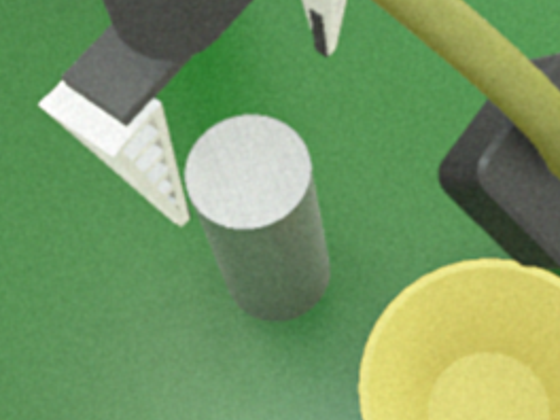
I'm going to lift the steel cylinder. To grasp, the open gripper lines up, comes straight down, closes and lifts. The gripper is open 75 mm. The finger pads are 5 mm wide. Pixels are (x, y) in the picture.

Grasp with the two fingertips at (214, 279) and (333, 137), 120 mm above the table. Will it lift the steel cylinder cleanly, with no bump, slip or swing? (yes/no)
no
